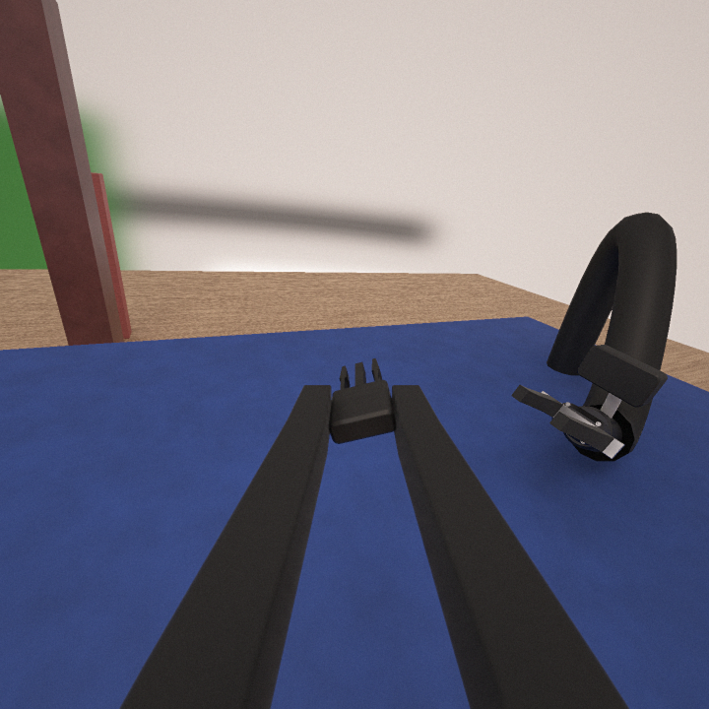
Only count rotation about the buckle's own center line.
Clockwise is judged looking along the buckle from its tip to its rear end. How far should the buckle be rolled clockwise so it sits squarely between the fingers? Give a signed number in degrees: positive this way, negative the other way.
-15

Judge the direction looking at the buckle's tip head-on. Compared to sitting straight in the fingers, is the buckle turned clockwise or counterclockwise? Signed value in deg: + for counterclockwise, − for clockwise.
-15

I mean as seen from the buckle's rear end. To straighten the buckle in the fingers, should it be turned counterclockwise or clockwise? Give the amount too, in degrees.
clockwise, 15°

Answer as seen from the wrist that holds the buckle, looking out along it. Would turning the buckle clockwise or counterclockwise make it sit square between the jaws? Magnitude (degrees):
clockwise, 15°
